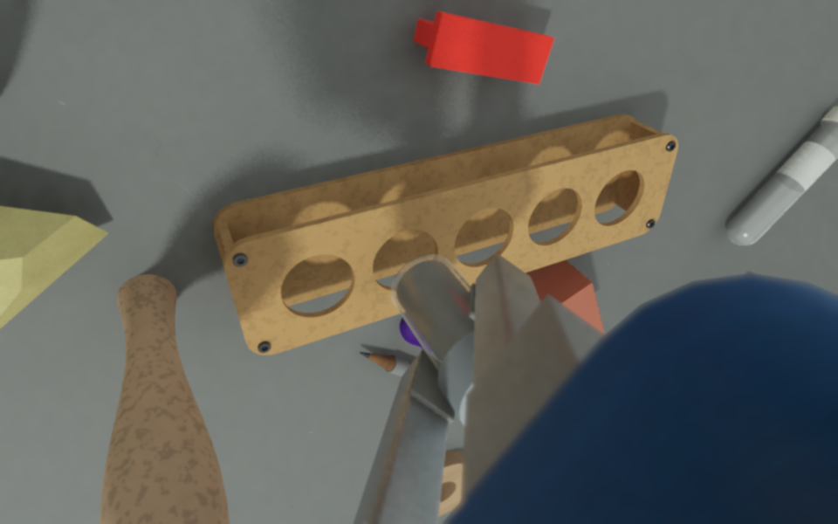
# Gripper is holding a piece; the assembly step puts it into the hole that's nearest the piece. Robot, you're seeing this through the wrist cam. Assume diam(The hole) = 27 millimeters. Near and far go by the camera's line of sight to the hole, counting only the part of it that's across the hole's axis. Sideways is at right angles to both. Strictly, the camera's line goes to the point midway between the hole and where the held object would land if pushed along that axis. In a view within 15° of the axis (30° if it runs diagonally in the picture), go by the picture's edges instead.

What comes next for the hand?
It's lined up and straight, so guide it straight in.
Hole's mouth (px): [406, 261]
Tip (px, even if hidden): [421, 282]
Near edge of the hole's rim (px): [389, 239]
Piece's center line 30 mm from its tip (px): [462, 335]
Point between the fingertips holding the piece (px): [464, 331]
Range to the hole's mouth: 20.4 cm
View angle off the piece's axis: 44 deg
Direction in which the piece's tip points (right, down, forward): [-0.42, -0.53, 0.74]
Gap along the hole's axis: 14.5 mm
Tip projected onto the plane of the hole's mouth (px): [405, 261]
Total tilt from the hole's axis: 0 deg
